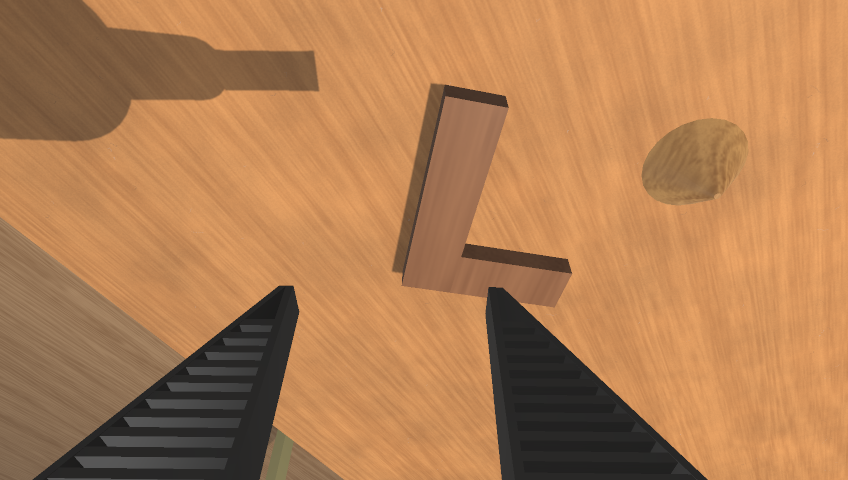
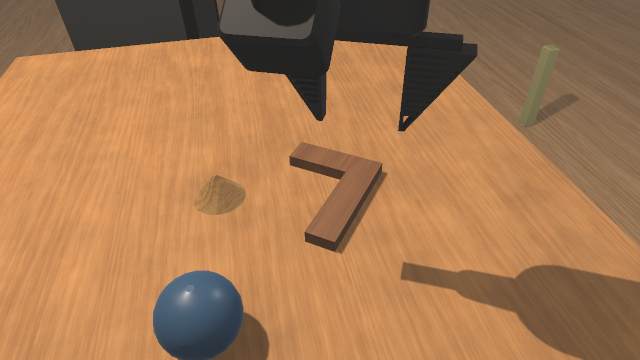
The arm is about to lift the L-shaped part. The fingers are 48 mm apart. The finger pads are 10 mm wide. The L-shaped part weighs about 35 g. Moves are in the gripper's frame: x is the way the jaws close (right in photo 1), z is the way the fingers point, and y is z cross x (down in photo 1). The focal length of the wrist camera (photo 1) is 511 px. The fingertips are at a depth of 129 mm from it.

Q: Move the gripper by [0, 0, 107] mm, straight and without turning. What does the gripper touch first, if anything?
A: Nothing

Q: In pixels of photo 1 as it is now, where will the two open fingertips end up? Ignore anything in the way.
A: [348, 109] and [464, 110]
